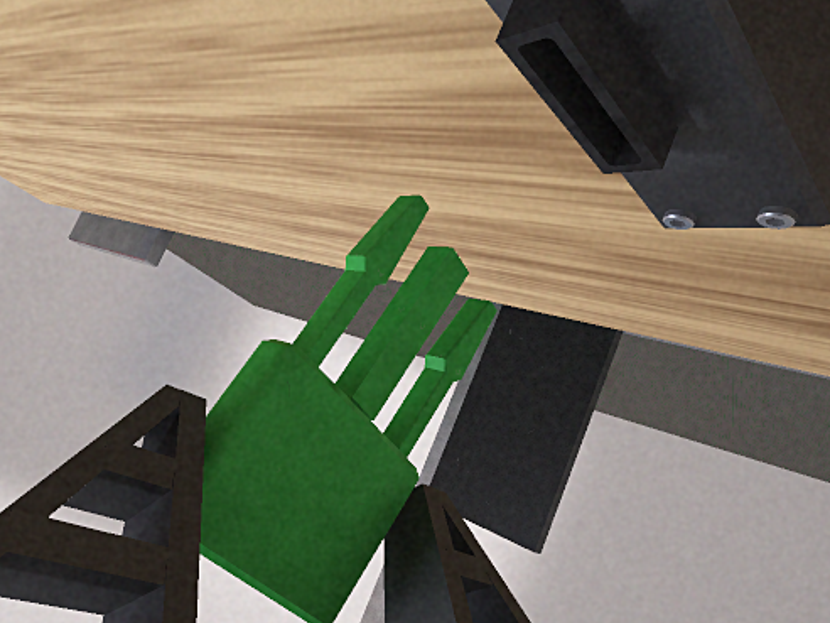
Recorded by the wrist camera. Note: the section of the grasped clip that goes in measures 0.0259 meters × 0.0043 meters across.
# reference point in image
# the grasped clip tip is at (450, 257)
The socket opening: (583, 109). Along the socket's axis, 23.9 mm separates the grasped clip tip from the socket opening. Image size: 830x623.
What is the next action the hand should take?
Tilt the grasped clip's rear end 8.8° right and 11.5° away from the camera, pivoting on its tip. Move the grasped clip 9 mm right and 5 mm toward the camera. Then guide it straight in.

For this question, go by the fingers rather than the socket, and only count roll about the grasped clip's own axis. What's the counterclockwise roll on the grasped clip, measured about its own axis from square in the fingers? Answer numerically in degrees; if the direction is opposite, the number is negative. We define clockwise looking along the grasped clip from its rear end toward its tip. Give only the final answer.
-7.4
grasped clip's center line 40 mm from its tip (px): (286, 504)
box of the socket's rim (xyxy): [515, 36, 644, 166]
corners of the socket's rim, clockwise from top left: (515, 47), (551, 36), (644, 163), (609, 166)
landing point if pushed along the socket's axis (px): (512, 109)
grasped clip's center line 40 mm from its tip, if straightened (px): (334, 530)
